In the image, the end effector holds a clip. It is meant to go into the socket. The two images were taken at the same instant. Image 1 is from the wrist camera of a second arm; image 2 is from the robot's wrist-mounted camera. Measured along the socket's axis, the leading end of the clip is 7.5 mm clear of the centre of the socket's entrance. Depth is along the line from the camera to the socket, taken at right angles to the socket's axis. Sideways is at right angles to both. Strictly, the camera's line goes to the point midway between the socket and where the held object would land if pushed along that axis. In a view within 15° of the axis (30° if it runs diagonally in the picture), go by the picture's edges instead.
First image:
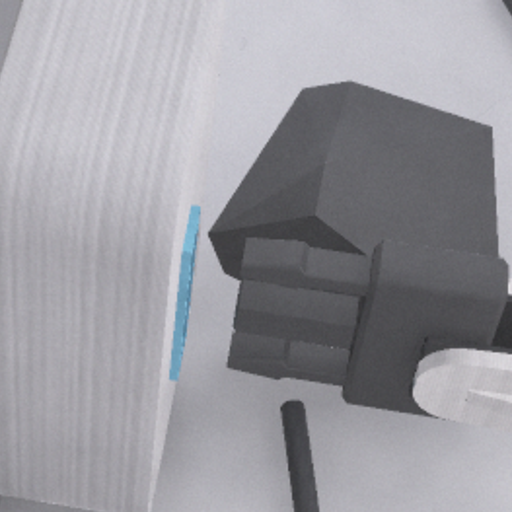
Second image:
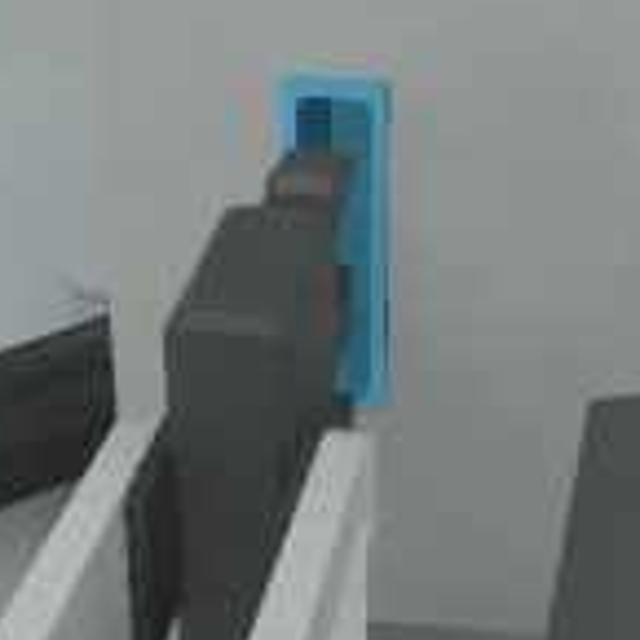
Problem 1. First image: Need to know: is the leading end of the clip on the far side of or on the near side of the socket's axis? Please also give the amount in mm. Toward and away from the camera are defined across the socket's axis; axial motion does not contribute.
0 mm
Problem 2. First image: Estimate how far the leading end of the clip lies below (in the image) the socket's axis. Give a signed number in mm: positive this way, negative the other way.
0
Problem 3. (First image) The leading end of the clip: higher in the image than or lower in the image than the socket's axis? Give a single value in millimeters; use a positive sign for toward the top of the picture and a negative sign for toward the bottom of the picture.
0
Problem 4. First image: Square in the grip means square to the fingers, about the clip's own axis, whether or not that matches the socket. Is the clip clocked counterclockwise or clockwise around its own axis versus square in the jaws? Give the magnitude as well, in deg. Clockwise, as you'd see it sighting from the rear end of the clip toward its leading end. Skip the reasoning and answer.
0 degrees
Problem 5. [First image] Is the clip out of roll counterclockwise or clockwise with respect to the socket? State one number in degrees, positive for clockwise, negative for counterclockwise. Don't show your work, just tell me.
0
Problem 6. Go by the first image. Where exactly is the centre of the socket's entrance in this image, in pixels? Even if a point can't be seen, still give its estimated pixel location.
(188, 297)
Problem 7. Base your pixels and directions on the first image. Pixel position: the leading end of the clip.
(236, 304)
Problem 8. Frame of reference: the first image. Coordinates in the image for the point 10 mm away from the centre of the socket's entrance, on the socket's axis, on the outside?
(252, 307)
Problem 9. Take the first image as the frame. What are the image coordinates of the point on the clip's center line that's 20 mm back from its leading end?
(364, 325)
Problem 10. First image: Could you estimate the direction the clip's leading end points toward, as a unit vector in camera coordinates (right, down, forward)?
[-0.98, -0.16, 0.08]
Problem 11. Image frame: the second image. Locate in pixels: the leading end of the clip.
(321, 289)
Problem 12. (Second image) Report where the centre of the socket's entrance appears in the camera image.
(334, 253)
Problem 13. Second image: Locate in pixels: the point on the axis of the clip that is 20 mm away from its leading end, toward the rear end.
(279, 399)
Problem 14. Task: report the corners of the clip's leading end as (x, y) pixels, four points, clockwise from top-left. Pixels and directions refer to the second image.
(284, 147), (354, 152), (354, 421), (289, 416)
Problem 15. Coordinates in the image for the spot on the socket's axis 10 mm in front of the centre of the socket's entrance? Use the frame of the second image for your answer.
(316, 302)
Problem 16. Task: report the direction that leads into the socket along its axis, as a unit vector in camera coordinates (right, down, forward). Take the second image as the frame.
[0.08, -0.51, 0.86]
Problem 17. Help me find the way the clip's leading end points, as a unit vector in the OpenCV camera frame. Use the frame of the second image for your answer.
[0.08, -0.51, 0.86]
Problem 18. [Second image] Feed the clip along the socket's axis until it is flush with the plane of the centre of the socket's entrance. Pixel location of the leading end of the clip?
(334, 253)
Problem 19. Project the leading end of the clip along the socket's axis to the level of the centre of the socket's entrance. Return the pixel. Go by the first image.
(188, 297)
